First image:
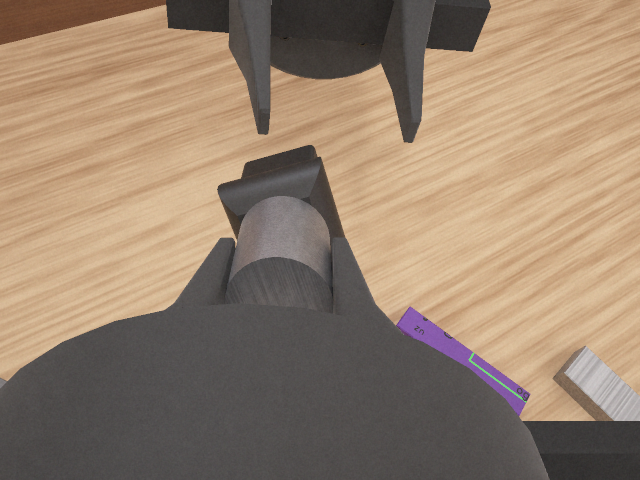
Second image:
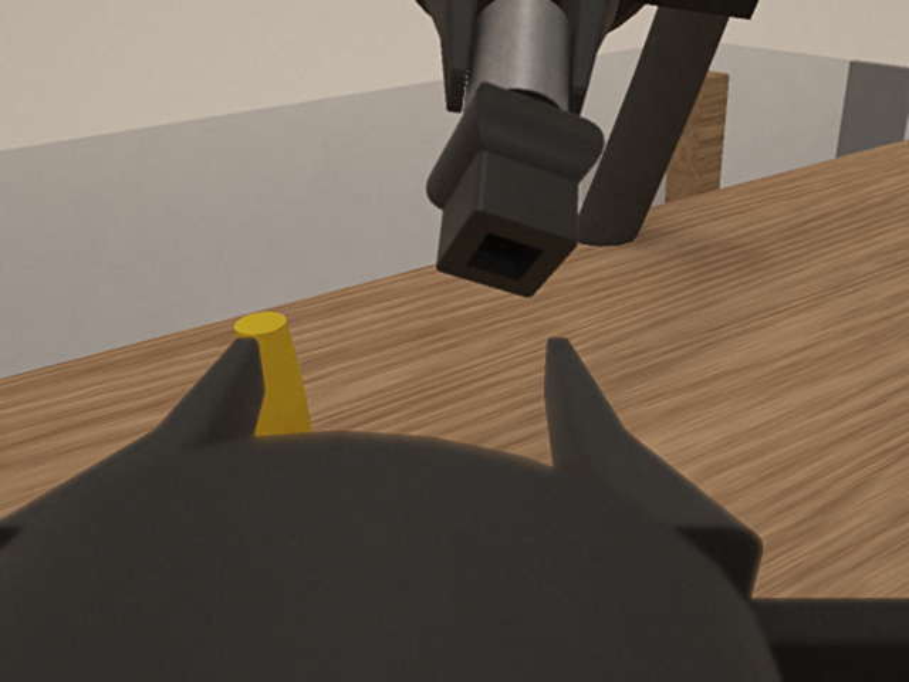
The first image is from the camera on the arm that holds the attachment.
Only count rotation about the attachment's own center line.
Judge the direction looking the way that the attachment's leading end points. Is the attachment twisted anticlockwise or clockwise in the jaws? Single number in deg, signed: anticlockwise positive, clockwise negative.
16

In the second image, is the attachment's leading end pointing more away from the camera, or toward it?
toward

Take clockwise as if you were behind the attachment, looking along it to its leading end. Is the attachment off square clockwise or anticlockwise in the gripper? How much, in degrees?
anticlockwise, 16 deg

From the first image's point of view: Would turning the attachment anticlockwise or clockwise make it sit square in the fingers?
clockwise
